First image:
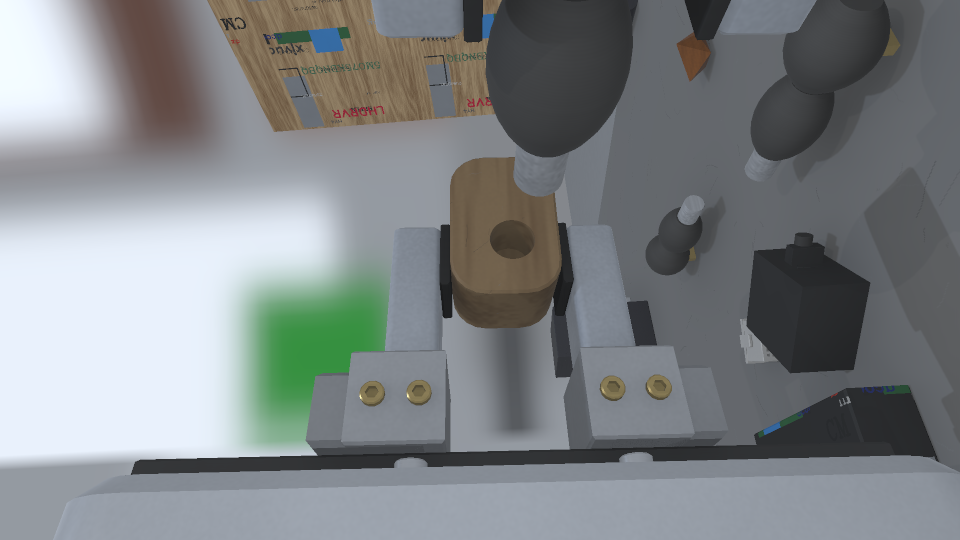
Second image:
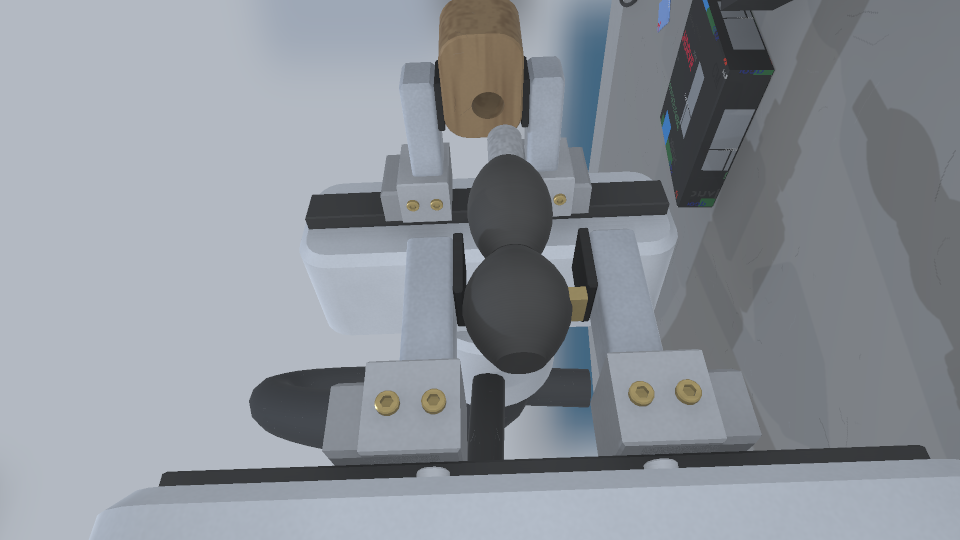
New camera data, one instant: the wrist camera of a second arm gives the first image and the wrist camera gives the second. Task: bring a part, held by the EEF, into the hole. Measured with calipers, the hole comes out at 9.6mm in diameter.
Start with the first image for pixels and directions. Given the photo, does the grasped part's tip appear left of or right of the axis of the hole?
right

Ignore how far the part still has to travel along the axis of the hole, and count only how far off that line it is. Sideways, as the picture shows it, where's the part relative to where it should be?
Too far right

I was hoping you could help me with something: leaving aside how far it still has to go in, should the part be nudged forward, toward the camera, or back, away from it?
forward

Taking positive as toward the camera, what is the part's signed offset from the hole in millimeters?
-4 mm
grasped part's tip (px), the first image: [538, 177]
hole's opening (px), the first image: [512, 239]
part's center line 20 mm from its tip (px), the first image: [551, 97]
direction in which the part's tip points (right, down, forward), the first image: [-0.01, 0.46, 0.89]
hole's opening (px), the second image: [488, 105]
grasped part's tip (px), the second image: [504, 137]
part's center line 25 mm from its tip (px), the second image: [509, 207]
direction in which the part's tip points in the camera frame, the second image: [-0.03, -0.82, 0.58]
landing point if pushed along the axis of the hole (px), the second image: [501, 96]
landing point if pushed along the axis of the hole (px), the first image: [529, 226]

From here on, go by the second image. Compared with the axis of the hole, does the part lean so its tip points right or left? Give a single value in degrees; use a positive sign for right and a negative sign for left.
0
